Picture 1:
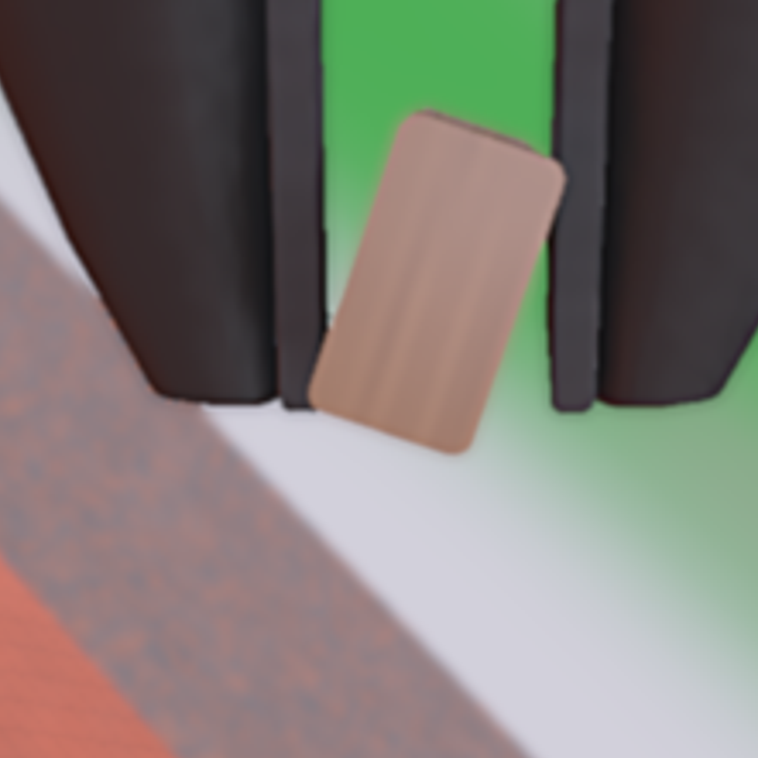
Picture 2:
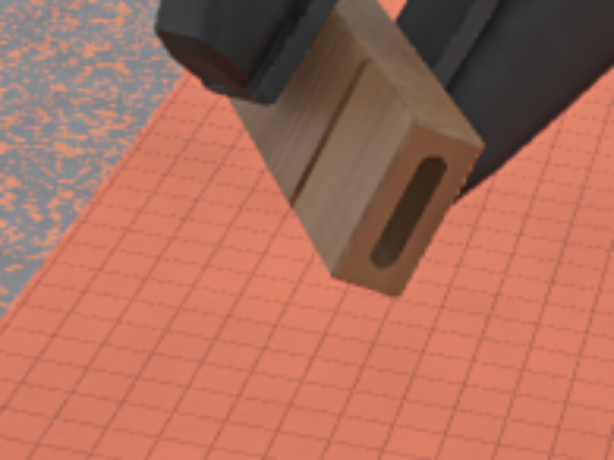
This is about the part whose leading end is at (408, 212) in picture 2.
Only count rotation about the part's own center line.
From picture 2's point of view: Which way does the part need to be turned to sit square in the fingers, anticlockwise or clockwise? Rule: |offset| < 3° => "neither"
Clockwise
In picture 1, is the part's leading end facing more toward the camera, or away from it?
Away
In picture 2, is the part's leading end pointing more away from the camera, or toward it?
Toward
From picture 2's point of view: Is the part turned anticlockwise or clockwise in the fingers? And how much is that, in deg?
19° anticlockwise
